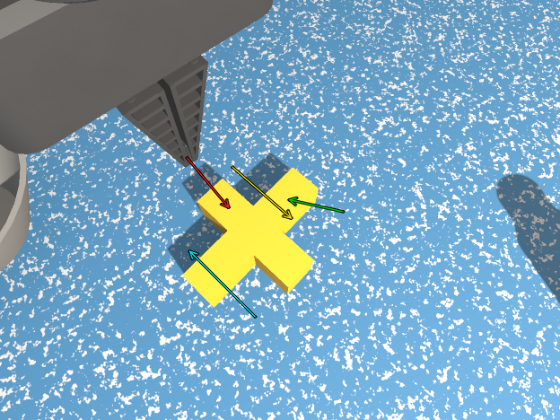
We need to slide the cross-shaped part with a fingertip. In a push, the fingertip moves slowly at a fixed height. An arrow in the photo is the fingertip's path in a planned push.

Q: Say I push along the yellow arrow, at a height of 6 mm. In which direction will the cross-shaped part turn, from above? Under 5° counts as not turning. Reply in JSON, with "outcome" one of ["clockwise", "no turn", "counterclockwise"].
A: {"outcome": "clockwise"}
